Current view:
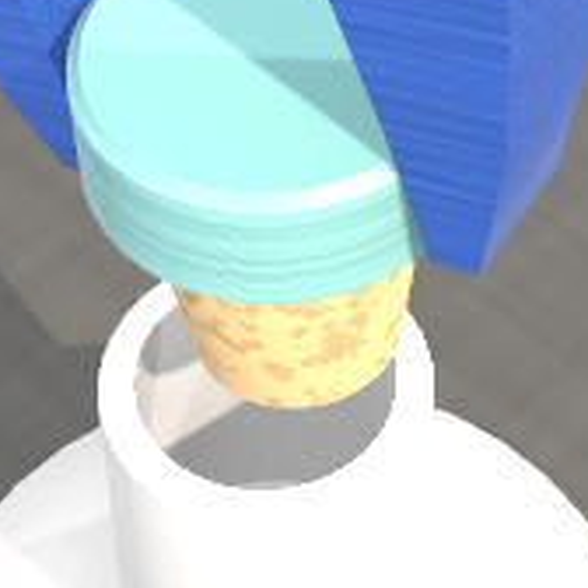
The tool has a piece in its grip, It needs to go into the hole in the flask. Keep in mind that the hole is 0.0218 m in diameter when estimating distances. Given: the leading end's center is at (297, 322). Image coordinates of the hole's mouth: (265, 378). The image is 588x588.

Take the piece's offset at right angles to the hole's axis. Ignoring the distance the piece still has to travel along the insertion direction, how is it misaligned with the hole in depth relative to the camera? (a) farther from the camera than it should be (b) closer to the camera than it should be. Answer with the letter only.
b

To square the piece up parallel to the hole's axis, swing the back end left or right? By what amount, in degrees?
right, 2°

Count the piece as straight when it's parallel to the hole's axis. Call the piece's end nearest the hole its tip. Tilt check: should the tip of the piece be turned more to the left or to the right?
left

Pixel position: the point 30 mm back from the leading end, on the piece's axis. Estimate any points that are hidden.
(274, 61)

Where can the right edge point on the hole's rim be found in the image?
(397, 372)

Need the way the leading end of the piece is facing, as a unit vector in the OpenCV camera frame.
[0.04, 0.73, 0.68]

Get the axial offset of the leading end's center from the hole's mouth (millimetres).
9 mm

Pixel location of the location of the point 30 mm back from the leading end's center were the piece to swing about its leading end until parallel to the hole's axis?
(288, 66)

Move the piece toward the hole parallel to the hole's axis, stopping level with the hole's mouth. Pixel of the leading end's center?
(299, 393)
